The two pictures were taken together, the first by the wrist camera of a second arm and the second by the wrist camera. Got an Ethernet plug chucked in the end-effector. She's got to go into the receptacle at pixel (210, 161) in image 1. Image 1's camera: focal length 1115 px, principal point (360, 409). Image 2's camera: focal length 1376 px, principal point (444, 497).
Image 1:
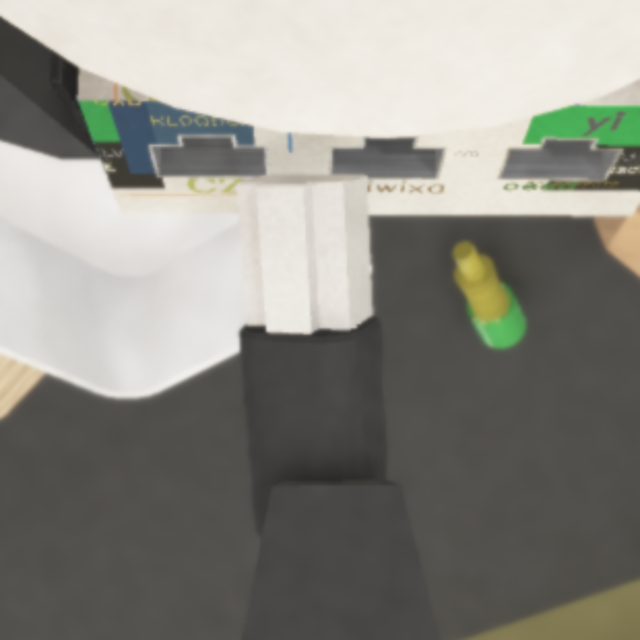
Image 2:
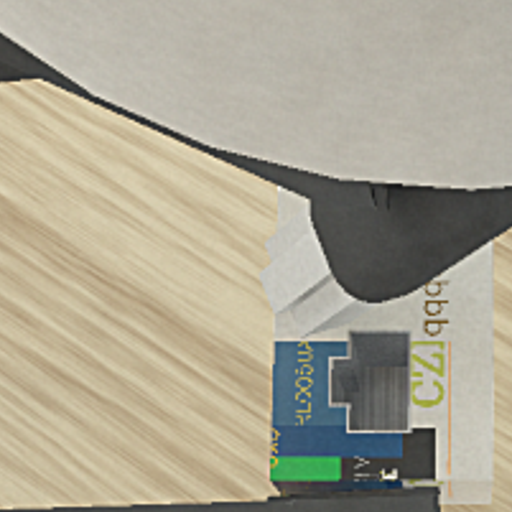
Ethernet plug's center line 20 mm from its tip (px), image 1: (312, 367)
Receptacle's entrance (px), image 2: (379, 381)

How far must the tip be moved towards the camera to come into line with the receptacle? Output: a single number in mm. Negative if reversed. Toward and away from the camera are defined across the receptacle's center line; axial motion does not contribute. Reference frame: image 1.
-9
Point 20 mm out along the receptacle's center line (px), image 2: (366, 331)
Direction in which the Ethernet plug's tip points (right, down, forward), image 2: [-0.52, 0.20, 0.83]

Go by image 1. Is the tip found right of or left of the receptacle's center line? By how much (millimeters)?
10 mm right

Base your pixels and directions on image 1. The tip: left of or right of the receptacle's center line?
Right

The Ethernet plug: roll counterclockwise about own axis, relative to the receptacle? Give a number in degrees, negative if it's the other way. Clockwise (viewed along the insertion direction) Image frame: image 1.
25

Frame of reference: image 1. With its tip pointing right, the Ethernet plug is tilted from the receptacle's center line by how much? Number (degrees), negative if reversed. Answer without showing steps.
-4
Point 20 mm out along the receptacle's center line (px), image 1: (207, 335)
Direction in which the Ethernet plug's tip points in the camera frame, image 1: [-0.04, -0.95, -0.30]
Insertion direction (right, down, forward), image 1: [-0.02, -0.97, 0.25]
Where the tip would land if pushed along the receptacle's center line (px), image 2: (311, 301)
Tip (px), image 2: (305, 284)
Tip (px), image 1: (302, 177)

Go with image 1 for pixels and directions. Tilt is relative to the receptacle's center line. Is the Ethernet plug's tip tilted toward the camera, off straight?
Yes.

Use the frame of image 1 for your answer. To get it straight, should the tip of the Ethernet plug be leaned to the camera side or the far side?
Lean it 32° to the far side.
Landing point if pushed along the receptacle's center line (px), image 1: (301, 125)
